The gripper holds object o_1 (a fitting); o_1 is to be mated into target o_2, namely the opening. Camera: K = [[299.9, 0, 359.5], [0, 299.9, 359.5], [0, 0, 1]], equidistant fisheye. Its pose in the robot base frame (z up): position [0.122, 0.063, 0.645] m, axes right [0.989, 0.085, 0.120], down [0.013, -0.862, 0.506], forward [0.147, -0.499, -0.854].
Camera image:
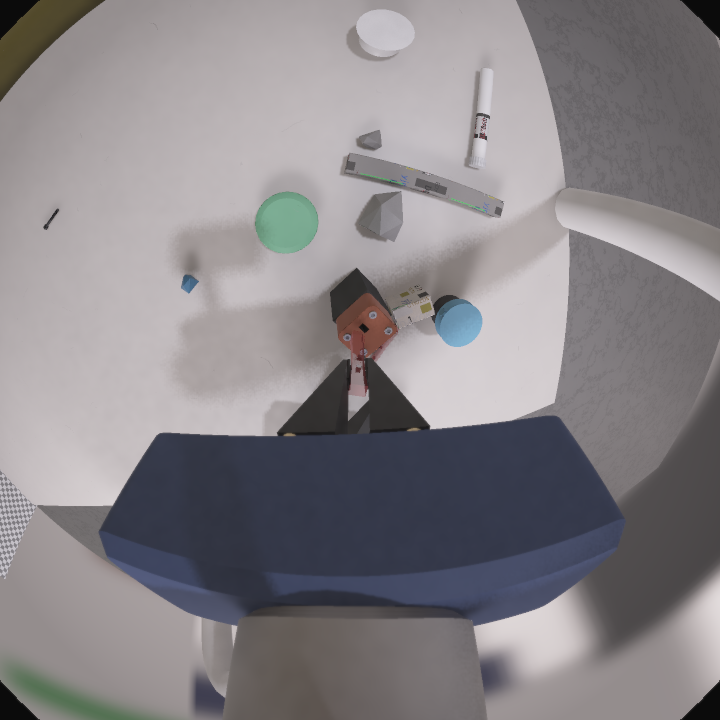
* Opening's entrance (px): [363, 328]
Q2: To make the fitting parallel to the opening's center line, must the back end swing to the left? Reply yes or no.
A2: No
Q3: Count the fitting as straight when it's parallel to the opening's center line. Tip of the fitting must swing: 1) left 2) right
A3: 1
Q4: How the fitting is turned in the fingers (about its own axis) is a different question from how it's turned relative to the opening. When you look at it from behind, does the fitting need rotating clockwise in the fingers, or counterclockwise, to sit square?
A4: counterclockwise
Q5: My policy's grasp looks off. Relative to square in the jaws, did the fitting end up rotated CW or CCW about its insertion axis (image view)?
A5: CW
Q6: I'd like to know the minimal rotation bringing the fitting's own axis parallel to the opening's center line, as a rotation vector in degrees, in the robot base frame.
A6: [1, 6, 0]
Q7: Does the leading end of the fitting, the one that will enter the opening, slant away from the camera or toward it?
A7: away
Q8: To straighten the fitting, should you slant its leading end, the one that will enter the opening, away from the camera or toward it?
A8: toward
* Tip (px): [357, 333]
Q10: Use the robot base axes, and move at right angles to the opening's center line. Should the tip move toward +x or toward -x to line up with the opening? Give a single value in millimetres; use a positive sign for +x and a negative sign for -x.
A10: 4.4
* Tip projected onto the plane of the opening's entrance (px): [356, 331]
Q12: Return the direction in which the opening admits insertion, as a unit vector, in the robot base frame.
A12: [0.00, 0.00, -1.00]
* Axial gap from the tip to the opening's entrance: 2.5 mm
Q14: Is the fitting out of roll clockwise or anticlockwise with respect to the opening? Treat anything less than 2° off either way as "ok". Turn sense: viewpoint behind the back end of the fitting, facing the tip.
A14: Anticlockwise
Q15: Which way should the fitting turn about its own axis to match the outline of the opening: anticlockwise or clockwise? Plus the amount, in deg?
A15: Clockwise, 37°
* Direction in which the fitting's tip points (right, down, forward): [-0.01, -0.49, 0.87]
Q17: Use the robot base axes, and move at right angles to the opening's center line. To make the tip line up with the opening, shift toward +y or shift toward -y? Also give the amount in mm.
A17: +y, 2.3 mm
